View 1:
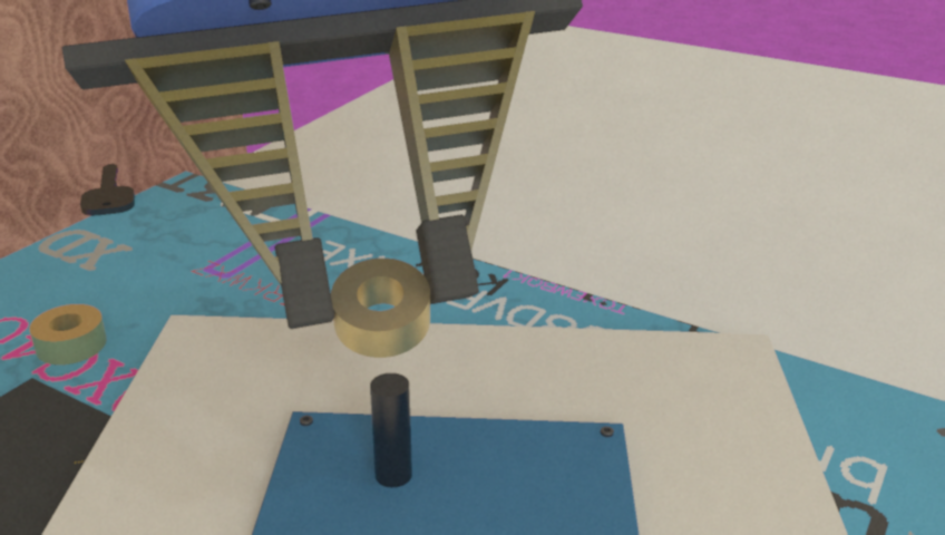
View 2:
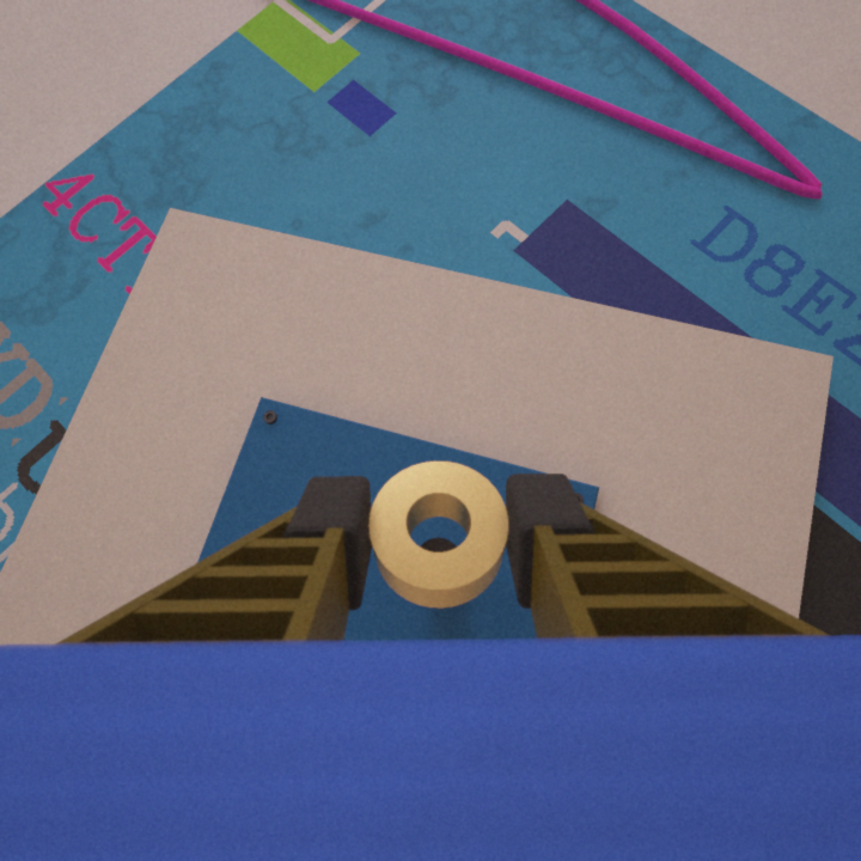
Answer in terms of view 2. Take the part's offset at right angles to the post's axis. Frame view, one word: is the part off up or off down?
up

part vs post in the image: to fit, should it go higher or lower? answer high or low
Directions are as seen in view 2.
low

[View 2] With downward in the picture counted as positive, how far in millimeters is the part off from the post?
-1.4 mm

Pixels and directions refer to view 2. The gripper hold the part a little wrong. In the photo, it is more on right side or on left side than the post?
Right side

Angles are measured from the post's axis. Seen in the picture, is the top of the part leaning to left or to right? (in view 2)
right

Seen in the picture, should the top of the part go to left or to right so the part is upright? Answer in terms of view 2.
left

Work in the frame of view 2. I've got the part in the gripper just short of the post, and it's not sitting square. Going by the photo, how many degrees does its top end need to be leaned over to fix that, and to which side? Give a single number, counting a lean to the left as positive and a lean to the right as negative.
3°

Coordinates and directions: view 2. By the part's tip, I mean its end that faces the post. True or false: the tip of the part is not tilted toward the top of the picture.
True

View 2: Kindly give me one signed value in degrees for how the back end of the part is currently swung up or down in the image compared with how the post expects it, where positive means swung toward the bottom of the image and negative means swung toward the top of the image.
-16°

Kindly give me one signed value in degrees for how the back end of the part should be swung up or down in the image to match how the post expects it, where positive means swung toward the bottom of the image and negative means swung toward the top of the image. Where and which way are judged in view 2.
+16°
